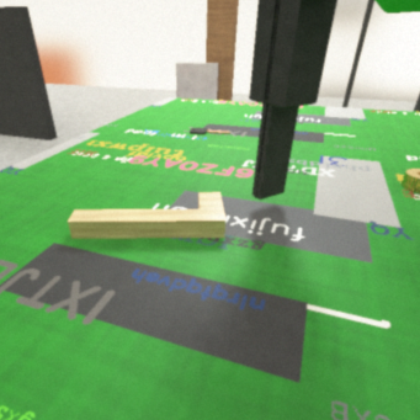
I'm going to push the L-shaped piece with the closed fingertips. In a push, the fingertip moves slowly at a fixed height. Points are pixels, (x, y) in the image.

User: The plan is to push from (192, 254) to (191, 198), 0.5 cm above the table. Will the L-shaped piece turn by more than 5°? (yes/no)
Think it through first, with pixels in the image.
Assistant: In the image, it goes mostly up.
The center of mass is at (162, 220).
The push's line passes right of the center of mass.
Pushing up, right of the center of mass, turns it counterclockwise.
Answer: yes
